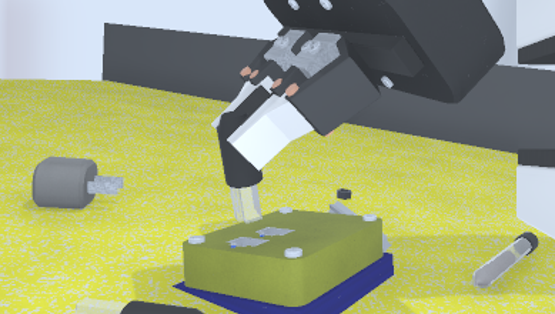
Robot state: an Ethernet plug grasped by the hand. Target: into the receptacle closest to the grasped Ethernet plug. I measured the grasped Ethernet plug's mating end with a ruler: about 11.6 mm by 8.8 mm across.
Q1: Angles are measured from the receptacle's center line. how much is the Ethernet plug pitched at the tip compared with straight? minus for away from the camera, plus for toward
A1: -12°

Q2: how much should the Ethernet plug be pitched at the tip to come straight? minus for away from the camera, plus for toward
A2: +12°

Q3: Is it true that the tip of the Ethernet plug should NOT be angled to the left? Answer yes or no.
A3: no

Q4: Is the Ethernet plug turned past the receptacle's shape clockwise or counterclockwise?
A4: clockwise

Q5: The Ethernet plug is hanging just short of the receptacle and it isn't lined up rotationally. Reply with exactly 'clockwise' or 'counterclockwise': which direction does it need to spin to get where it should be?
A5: counterclockwise

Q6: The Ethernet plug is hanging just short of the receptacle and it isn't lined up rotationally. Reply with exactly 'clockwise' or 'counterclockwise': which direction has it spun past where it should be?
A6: clockwise

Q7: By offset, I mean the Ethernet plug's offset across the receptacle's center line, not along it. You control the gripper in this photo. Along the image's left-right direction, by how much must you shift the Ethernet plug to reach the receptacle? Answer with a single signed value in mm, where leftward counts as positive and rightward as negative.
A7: +1.3 mm

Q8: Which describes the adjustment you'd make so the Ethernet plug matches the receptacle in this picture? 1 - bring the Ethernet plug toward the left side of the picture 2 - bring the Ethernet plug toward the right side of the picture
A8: 1
